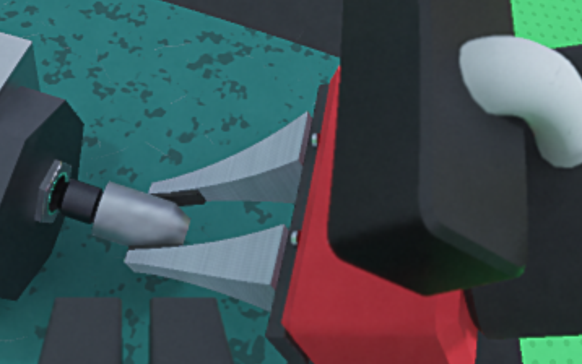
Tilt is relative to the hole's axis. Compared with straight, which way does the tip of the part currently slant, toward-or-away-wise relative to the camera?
Toward the camera

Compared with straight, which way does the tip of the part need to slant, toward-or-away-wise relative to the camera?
Away from the camera

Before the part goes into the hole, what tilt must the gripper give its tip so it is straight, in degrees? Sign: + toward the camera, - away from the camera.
-9°
